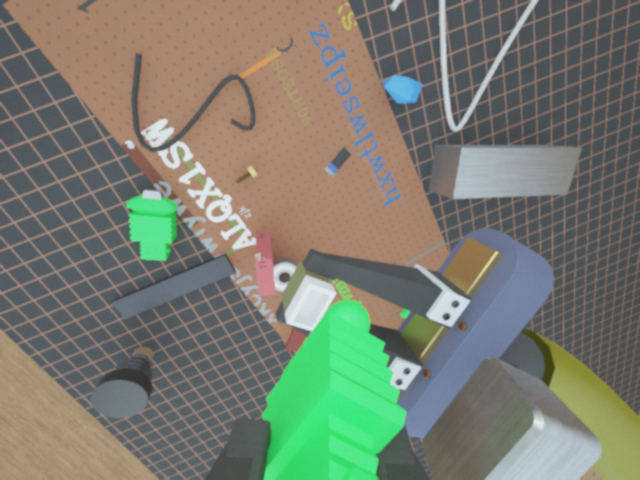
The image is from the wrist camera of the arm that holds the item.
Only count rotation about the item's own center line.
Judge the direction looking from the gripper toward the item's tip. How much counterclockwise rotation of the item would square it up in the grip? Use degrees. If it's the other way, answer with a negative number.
31
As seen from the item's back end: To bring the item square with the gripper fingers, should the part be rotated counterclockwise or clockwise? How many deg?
31 degrees counterclockwise
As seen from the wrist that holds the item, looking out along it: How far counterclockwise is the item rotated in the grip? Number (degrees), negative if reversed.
-31
